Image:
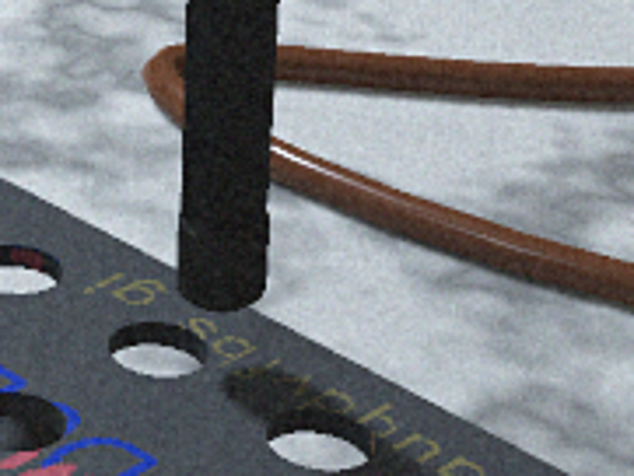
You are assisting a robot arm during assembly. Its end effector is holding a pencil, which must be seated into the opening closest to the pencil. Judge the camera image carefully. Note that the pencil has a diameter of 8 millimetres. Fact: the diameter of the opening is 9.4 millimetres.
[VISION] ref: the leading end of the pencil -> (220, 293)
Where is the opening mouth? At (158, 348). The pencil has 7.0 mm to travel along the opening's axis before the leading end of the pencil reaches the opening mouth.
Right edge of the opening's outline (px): (209, 354)
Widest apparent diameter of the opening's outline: 102 px
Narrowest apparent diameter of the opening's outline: 53 px
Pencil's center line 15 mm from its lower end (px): (226, 154)
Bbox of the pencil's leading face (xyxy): [187, 273, 254, 312]
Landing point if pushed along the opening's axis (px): (212, 357)

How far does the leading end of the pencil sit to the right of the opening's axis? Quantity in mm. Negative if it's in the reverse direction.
5

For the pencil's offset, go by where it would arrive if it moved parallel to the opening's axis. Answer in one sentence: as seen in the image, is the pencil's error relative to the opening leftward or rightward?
Its error is rightward.

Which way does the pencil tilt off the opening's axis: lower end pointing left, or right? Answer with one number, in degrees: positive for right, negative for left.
4

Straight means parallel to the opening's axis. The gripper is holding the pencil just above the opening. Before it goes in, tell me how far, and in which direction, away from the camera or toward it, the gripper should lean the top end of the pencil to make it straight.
6 degrees, away from the camera

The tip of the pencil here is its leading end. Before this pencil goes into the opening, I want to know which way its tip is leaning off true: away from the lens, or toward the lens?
Away from the lens

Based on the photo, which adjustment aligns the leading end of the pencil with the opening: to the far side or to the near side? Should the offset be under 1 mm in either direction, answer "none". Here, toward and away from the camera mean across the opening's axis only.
none
